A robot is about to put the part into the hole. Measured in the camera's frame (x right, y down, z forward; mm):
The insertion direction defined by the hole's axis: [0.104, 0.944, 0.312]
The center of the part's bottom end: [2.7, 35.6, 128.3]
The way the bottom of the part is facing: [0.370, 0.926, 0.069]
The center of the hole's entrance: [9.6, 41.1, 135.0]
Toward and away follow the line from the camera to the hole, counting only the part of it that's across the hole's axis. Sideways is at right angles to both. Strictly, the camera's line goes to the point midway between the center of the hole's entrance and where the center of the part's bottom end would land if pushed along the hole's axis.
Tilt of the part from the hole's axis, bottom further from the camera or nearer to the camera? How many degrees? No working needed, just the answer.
nearer, 14 deg
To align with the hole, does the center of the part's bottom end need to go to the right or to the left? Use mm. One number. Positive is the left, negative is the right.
-6.2
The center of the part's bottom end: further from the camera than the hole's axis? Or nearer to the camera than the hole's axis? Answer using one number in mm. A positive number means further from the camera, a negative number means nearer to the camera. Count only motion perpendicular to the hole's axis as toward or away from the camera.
-4.6
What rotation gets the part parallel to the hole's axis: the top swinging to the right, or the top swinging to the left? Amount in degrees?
right, 16 deg
